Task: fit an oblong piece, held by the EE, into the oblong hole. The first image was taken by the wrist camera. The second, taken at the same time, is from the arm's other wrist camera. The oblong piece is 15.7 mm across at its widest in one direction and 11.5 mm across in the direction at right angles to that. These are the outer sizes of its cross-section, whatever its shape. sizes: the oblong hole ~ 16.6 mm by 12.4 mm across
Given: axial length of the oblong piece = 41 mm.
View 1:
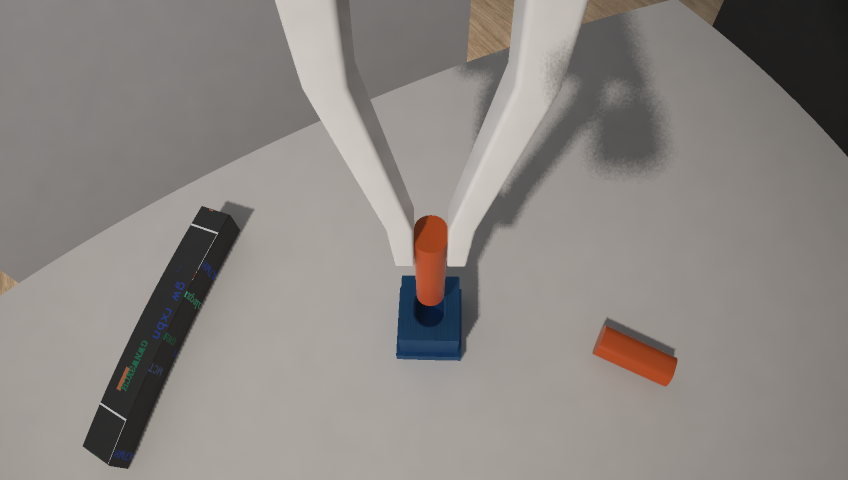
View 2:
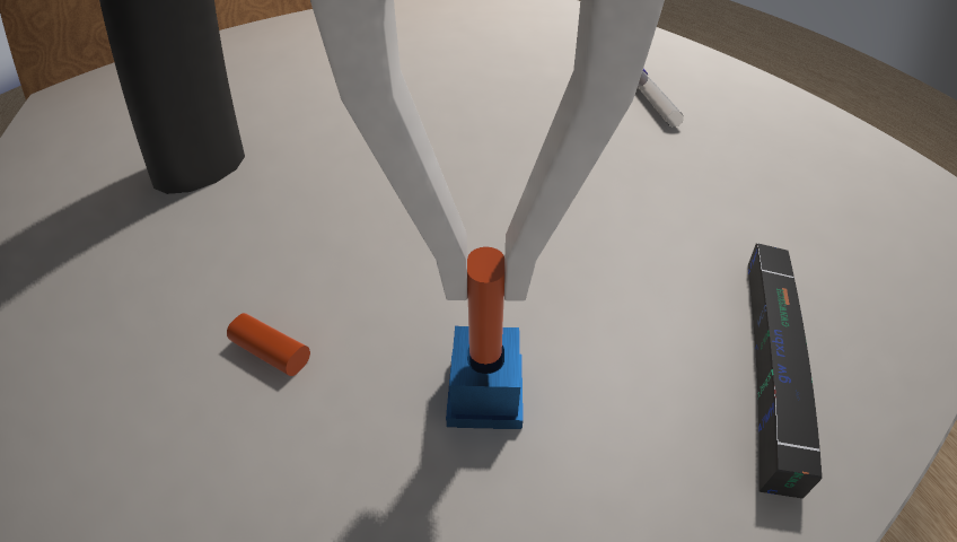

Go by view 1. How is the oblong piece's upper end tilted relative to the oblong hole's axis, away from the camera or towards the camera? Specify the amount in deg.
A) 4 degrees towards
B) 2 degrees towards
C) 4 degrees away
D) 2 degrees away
C
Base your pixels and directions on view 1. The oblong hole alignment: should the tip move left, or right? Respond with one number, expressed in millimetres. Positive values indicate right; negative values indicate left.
-0.3
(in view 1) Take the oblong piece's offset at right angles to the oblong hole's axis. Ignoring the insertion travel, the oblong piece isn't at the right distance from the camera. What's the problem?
It's too far from the camera.
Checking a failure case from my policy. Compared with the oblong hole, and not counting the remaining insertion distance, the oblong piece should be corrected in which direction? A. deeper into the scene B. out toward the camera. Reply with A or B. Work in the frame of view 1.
B
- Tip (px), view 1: [430, 288]
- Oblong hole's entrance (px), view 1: [429, 307]
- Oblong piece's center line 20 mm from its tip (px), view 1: [430, 264]
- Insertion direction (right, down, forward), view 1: [0.01, 0.49, 0.87]
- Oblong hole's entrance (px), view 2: [486, 355]
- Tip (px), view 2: [485, 346]
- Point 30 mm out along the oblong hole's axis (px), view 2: [486, 297]
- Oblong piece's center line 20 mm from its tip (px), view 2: [485, 309]
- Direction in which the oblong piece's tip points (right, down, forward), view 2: [0.01, 0.71, 0.70]
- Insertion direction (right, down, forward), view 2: [0.00, 0.76, 0.64]
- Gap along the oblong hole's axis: 10.0 mm
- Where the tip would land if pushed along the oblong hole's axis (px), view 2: [485, 364]
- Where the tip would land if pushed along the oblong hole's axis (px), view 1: [430, 298]
